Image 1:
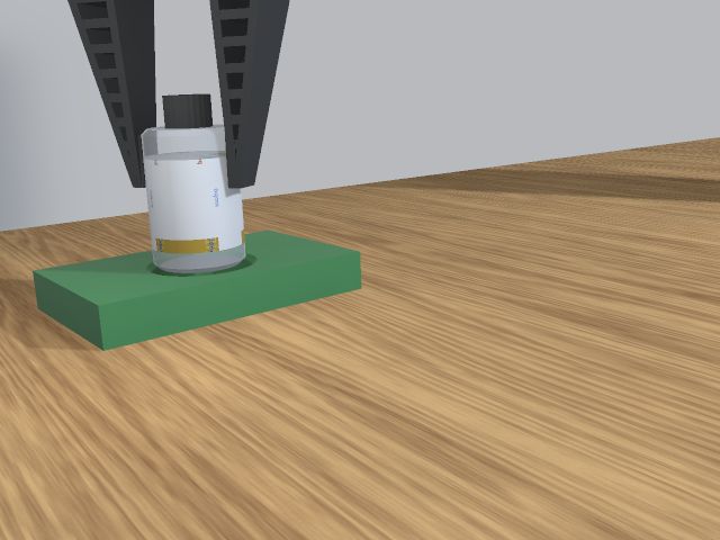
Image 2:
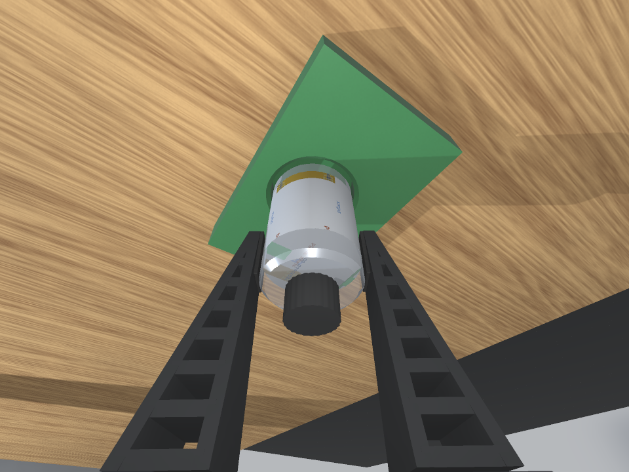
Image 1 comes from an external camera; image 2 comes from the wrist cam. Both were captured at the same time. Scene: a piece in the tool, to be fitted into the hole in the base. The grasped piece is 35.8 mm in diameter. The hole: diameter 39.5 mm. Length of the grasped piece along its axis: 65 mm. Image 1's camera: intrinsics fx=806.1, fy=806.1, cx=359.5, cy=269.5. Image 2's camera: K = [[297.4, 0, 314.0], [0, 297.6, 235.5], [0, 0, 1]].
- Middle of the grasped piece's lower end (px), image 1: (200, 263)
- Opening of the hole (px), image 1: (202, 263)
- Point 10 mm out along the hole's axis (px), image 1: (200, 238)
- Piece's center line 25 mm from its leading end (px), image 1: (195, 200)
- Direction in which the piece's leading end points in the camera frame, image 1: [0.03, 0.97, 0.24]
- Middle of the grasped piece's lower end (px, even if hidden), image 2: (312, 195)
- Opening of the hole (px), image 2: (312, 198)
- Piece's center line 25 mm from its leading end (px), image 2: (312, 232)
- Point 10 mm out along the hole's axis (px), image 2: (312, 211)
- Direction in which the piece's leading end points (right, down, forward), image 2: [0.00, -0.69, 0.73]
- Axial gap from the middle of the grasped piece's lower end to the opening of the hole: 0.2 mm
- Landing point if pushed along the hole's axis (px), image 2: (312, 195)
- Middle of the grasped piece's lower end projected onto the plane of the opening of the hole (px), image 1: (200, 264)

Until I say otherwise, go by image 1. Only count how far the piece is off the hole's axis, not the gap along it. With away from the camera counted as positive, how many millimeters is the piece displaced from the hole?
-1.5 mm

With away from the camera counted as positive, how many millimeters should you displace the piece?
1.5 mm
